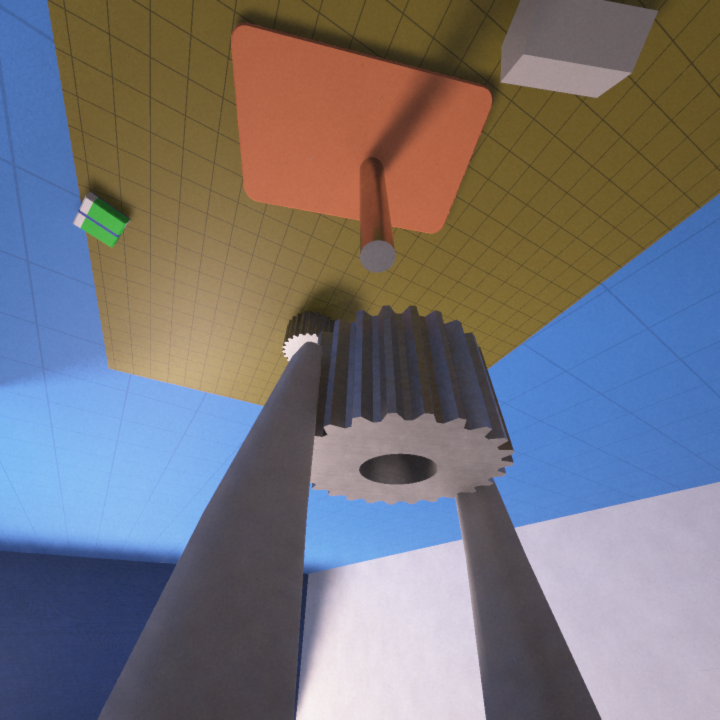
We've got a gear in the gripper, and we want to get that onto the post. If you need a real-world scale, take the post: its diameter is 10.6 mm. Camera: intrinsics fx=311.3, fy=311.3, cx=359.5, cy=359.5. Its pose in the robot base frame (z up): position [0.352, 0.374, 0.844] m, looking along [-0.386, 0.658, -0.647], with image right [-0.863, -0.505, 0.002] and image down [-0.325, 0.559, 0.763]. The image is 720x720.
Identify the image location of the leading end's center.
x=392, y=372
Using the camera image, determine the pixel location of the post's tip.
x=377, y=257
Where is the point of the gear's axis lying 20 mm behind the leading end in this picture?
x=397, y=467
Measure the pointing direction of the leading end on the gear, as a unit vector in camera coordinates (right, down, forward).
[0.02, -0.75, 0.66]
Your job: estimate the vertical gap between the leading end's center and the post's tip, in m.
0.043 m
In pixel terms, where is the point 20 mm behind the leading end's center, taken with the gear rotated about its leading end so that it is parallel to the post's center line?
x=400, y=467
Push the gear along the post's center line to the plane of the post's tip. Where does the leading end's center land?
x=382, y=258
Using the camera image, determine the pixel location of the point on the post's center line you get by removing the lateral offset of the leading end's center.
x=385, y=371
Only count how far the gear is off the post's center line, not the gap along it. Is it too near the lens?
No
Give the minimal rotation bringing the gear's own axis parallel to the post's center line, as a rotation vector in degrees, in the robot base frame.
[0, -2, 0]
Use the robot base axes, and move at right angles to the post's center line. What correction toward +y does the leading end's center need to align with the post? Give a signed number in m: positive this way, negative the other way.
0.000
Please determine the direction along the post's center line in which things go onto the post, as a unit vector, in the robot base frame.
[0.00, 0.00, -1.00]
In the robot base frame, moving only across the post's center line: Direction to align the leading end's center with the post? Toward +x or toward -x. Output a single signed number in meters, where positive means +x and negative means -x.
0.001
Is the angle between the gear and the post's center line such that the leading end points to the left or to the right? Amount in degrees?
right, 1 deg
